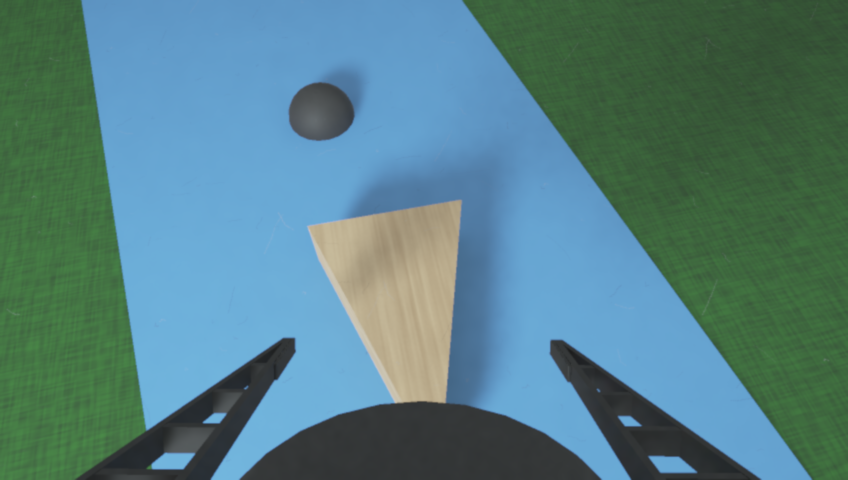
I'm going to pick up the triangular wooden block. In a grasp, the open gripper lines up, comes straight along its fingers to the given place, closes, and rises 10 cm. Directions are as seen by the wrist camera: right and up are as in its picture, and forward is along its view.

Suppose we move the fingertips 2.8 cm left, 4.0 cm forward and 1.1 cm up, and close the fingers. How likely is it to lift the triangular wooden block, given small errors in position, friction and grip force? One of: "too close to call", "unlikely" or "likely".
too close to call

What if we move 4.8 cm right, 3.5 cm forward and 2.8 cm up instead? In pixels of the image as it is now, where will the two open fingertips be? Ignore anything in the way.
(446, 252) and (656, 254)

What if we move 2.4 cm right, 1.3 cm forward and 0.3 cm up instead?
(377, 328) and (612, 330)

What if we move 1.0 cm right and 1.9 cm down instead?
(326, 404) and (580, 406)

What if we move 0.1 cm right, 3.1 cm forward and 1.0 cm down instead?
(319, 356) and (533, 358)

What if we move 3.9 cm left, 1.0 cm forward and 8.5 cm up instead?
(184, 81) and (423, 83)

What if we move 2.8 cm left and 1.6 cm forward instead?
(223, 335) and (455, 337)
